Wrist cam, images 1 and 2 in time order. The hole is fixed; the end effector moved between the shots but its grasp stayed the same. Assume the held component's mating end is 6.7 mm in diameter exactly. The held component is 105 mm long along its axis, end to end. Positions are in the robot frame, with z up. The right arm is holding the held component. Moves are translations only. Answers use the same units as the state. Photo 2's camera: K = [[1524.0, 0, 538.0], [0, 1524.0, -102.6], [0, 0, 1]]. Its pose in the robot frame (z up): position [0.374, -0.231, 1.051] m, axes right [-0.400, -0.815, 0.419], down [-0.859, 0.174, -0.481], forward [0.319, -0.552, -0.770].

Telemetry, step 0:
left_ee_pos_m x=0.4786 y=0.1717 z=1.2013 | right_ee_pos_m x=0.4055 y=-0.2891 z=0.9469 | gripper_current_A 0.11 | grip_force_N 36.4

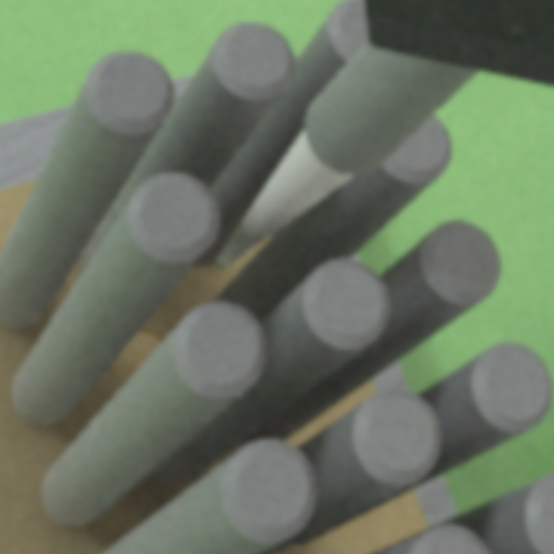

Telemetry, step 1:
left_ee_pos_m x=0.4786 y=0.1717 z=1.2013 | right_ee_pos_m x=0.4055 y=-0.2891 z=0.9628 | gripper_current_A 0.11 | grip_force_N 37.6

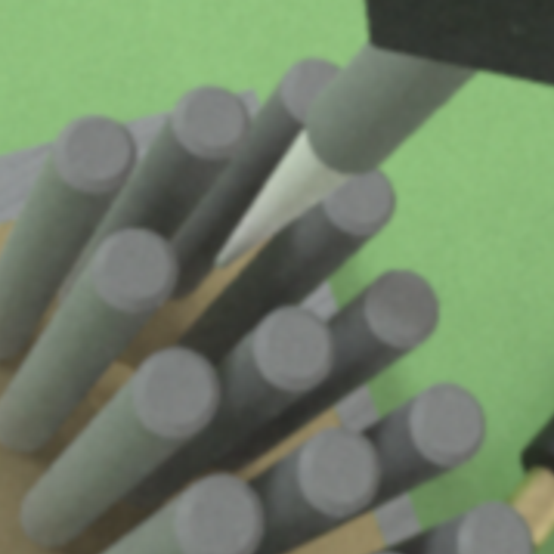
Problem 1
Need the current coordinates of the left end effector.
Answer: x=0.4786 y=0.1717 z=1.2013

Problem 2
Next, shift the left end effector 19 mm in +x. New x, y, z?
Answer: x=0.4976 y=0.1717 z=1.2013
